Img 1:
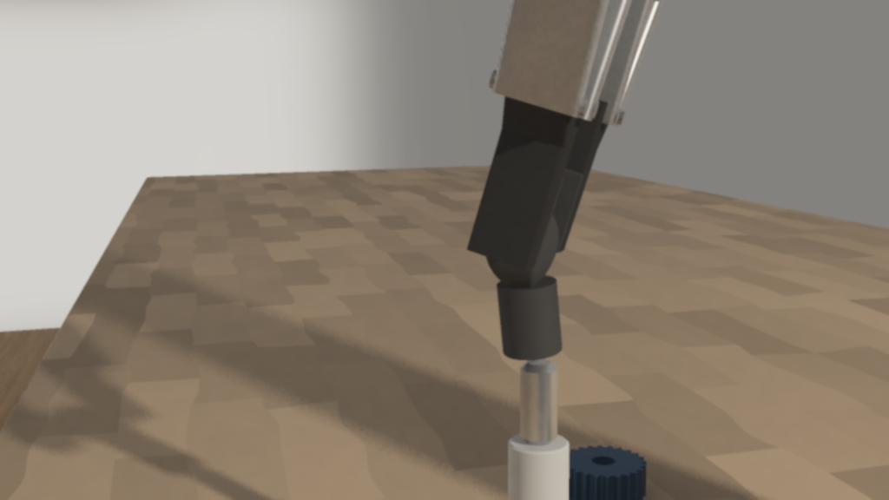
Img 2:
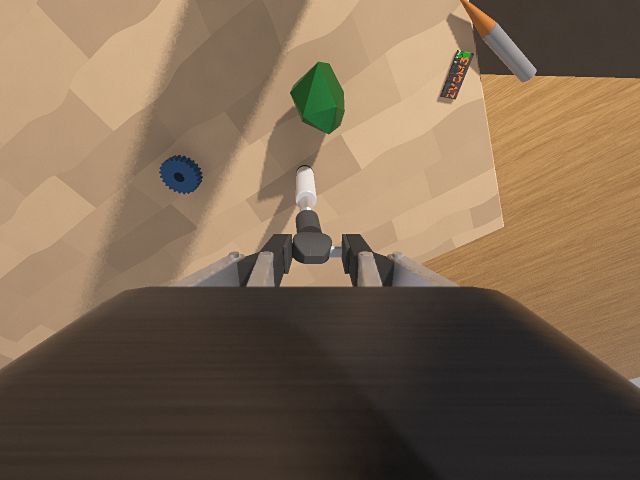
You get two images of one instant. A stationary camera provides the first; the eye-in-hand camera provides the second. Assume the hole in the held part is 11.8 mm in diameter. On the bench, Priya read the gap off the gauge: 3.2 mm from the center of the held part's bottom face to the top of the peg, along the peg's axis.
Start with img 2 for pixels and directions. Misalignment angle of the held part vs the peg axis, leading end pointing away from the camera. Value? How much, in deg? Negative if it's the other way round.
-4
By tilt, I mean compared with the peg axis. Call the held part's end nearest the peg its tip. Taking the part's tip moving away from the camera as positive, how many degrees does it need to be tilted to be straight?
4°
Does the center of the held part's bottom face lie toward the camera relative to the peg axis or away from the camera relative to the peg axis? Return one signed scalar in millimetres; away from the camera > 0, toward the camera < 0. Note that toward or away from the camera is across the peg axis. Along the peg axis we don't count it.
+1.9
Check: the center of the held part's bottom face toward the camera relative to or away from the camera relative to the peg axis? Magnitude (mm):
away, 1.9 mm
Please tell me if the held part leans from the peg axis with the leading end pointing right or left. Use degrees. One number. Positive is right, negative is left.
-4
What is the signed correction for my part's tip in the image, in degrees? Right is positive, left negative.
4°
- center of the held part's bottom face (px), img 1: [532, 350]
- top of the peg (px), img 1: [538, 361]
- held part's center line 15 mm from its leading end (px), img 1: [528, 301]
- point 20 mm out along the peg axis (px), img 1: [539, 294]
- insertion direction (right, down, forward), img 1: [0.01, 0.99, 0.16]
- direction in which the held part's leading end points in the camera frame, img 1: [0.10, 0.97, 0.21]
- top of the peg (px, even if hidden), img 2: [306, 215]
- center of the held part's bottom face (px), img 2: [306, 219]
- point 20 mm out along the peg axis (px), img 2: [307, 229]
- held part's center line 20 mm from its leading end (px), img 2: [309, 235]
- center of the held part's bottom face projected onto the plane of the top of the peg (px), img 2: [306, 217]
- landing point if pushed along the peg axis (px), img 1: [532, 361]
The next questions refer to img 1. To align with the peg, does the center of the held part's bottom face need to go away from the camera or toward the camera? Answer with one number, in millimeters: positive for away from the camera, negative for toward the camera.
-0.4
